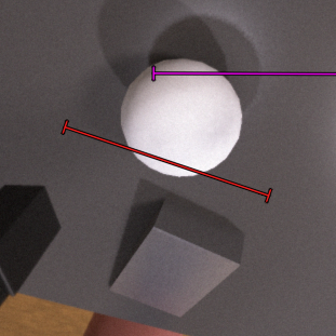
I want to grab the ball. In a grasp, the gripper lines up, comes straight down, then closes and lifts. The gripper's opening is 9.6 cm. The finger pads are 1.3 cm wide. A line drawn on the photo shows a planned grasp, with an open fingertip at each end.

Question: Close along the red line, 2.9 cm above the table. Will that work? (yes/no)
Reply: no
